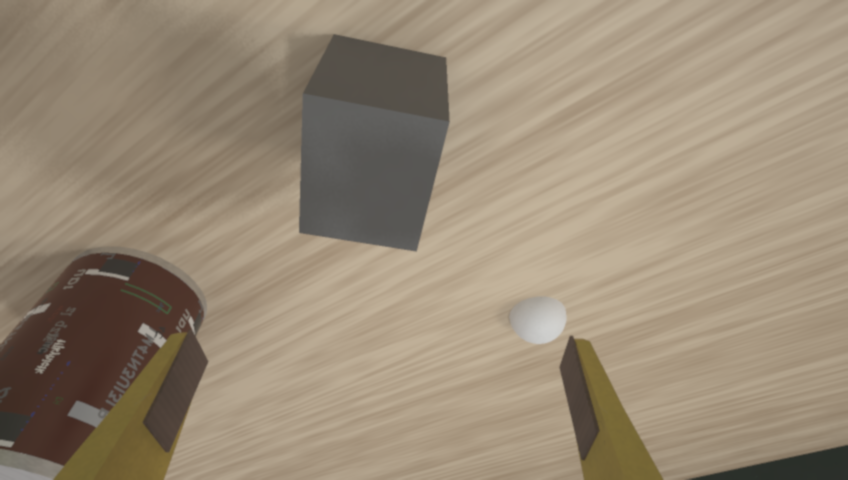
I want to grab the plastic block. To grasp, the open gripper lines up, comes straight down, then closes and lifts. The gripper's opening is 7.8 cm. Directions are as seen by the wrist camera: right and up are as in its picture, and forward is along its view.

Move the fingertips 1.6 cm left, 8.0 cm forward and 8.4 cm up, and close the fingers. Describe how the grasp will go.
It's held firmly, and lifts cleanly.

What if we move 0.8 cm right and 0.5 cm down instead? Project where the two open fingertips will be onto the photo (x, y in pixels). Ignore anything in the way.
[238, 370] and [601, 376]

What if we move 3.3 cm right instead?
[353, 345] and [717, 351]
